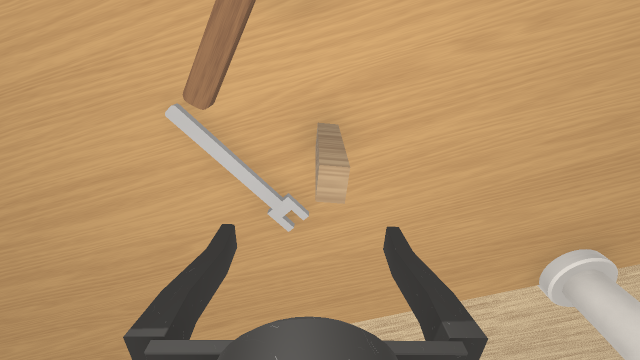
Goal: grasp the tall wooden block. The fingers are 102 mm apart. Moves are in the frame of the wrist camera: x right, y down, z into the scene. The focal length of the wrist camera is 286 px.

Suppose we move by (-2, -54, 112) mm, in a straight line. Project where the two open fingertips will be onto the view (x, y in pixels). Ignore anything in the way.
(264, 164) and (359, 166)

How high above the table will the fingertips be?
17 mm

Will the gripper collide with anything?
Yes.

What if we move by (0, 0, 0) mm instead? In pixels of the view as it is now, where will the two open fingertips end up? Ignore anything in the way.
(235, 236) and (384, 238)

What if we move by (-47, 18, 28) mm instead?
(186, 251) and (317, 253)

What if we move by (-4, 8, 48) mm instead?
(247, 233) and (367, 235)

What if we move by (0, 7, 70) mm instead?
(258, 229) and (367, 230)

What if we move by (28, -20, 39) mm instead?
(284, 202) and (408, 205)

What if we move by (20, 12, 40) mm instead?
(274, 240) and (397, 242)

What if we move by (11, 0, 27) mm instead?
(260, 229) and (391, 231)

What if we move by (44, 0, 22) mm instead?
(303, 230) and (436, 232)
